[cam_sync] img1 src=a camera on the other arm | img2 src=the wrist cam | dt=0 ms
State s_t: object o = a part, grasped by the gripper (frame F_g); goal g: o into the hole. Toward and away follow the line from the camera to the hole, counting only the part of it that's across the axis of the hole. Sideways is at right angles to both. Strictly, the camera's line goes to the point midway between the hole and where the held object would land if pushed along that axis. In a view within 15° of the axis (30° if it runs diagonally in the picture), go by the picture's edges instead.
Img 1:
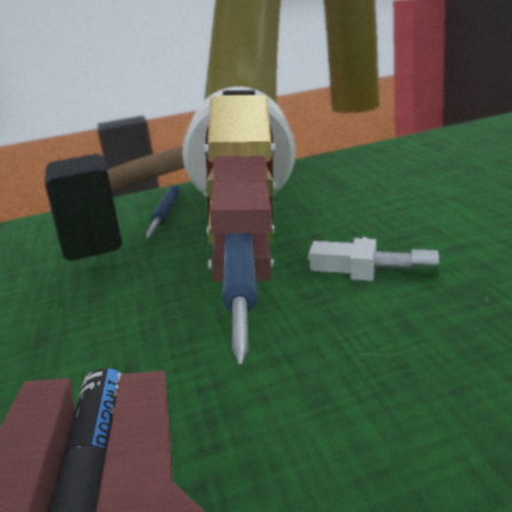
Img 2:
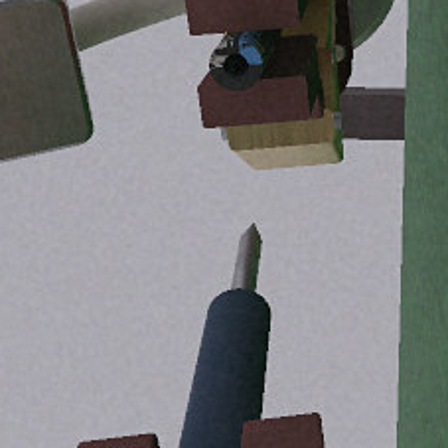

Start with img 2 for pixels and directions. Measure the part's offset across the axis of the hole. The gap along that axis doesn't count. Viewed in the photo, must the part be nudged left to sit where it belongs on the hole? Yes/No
Yes
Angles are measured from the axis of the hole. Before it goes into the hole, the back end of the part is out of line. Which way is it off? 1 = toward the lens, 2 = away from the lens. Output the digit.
2
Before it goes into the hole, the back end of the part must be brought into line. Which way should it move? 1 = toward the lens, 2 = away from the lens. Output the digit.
1
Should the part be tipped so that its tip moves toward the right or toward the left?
Its tip should move toward the right.
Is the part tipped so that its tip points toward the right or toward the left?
Its tip points toward the left.
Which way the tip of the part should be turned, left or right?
It should be turned to the right.
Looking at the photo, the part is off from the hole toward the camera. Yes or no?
No
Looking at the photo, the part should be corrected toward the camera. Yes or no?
Yes
